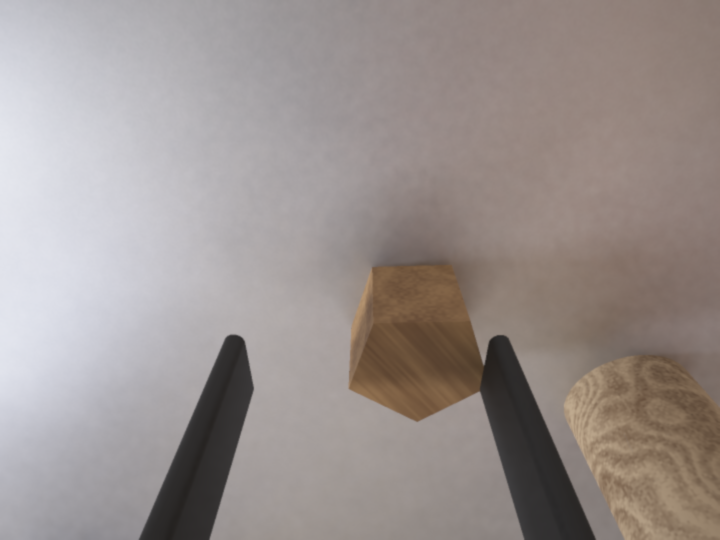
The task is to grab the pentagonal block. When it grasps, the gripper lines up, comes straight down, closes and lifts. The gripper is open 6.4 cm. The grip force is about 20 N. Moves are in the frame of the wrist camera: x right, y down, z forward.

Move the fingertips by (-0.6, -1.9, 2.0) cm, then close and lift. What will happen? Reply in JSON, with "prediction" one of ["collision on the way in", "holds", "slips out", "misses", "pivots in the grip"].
{"prediction": "collision on the way in"}

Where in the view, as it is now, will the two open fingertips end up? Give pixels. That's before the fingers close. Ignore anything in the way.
(245, 291) and (445, 291)

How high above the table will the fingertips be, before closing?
0.3 cm

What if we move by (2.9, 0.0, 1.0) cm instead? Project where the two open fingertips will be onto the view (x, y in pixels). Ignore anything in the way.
(354, 357) and (569, 358)

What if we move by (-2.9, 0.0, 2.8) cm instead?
(185, 346) and (373, 347)
